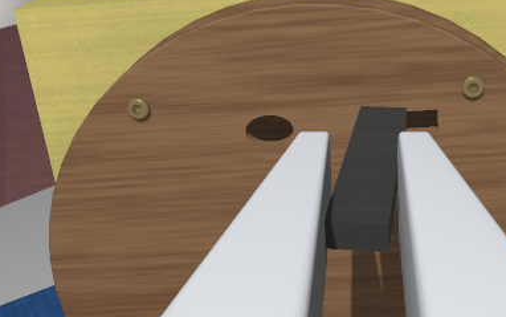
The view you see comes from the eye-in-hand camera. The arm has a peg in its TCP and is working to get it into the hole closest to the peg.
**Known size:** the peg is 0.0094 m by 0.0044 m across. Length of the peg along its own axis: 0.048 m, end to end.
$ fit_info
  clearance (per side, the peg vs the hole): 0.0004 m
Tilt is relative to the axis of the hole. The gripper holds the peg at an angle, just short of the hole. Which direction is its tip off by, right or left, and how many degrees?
Right, 5 degrees

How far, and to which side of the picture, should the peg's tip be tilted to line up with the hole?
5° to the left

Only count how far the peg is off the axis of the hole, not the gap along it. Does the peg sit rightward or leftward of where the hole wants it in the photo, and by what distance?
Leftward, 6.8 mm

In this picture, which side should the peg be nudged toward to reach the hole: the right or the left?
It should be nudged toward the right.

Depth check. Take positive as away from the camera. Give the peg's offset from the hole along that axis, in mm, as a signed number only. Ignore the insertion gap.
-6.9

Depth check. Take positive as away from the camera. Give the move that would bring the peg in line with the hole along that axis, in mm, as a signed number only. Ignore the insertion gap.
+6.9

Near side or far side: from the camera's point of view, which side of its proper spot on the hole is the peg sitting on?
Near side

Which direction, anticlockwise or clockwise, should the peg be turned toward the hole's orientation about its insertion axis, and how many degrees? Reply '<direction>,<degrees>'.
anticlockwise,4

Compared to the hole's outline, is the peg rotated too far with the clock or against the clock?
with

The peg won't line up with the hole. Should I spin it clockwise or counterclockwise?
Spin it 4° counterclockwise.
